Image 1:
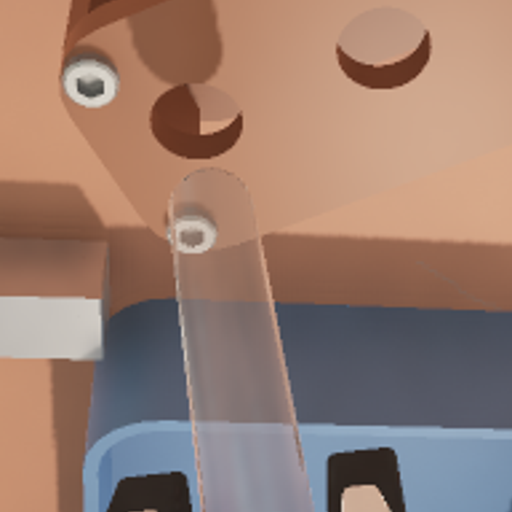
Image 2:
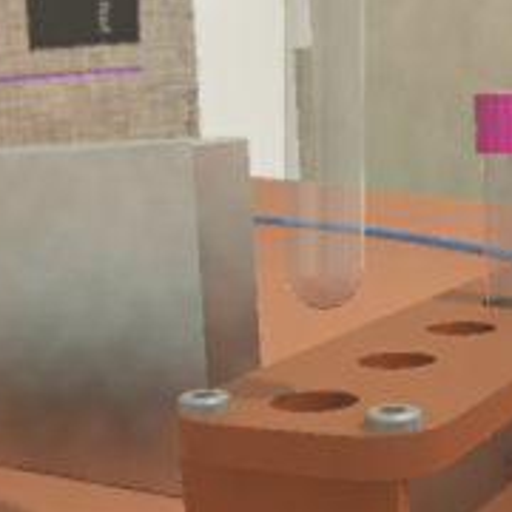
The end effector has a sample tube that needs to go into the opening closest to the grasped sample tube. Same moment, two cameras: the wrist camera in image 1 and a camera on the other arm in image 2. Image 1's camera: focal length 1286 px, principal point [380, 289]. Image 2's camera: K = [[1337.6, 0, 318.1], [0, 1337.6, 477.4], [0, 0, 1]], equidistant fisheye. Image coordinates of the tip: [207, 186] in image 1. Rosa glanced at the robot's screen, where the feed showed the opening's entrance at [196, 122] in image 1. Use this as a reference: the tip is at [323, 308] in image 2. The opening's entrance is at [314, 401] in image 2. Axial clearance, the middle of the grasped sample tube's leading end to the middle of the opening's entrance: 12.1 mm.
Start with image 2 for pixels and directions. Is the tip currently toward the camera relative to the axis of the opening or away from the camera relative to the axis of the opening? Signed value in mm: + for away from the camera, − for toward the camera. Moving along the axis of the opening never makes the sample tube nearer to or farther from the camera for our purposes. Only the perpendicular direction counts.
0.3
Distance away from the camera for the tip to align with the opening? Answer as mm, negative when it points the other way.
-0.3
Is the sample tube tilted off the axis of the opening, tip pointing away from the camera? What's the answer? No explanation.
No
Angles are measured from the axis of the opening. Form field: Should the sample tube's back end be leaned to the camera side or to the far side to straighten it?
The back end should be leaned 7° to the camera side.
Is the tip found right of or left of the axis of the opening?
Right
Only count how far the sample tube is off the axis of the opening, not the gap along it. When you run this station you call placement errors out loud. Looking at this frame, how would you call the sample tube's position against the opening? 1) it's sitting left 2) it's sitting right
2
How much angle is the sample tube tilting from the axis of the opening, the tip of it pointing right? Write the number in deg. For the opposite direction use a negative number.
-3
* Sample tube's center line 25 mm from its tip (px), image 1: [228, 321]
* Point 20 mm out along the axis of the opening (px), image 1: [192, 224]
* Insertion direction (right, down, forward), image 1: [-0.08, -0.68, 0.73]
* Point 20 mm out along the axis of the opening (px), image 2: [306, 248]
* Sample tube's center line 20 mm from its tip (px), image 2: [323, 153]
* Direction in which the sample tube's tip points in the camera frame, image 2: [0.00, 0.98, 0.18]
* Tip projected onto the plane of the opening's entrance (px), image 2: [327, 400]
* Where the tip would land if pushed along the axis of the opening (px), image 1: [209, 127]
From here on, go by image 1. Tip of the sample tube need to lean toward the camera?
Yes
